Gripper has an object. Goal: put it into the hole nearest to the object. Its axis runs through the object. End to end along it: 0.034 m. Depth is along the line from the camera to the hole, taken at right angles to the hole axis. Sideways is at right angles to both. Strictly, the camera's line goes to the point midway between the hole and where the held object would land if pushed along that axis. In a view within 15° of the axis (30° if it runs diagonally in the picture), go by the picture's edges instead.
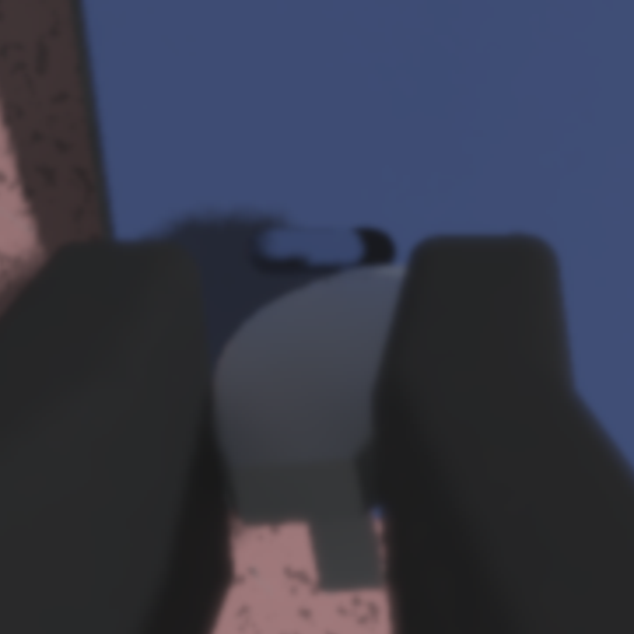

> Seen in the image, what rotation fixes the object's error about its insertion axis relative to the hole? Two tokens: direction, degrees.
clockwise 5
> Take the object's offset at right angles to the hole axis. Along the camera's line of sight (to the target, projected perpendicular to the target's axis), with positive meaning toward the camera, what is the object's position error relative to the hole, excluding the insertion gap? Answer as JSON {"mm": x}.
{"mm": 4.6}
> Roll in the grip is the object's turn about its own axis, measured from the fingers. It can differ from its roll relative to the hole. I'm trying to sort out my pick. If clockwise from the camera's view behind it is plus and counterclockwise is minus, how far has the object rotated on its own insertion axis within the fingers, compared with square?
-5°
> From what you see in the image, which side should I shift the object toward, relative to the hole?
The left
